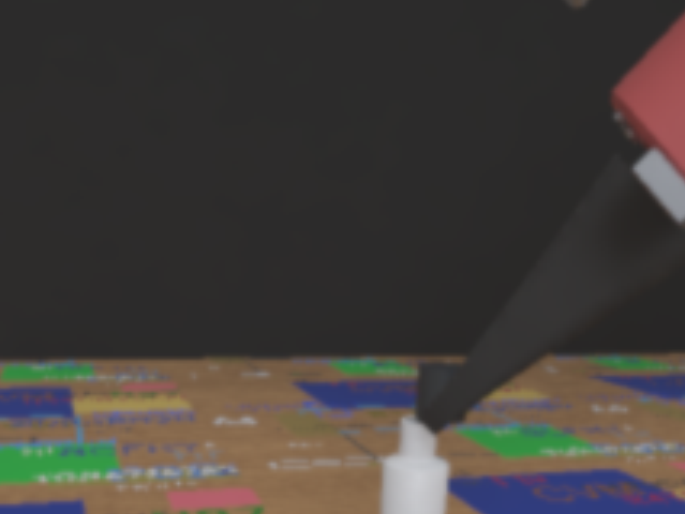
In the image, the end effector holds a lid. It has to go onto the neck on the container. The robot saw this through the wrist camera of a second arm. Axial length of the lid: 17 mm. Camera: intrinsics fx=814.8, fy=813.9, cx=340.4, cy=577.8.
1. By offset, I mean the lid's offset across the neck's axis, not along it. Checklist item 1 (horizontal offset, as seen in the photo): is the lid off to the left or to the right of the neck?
Right
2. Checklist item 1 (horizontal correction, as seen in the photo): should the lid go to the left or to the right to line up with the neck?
Left
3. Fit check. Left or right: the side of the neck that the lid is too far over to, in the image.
Right
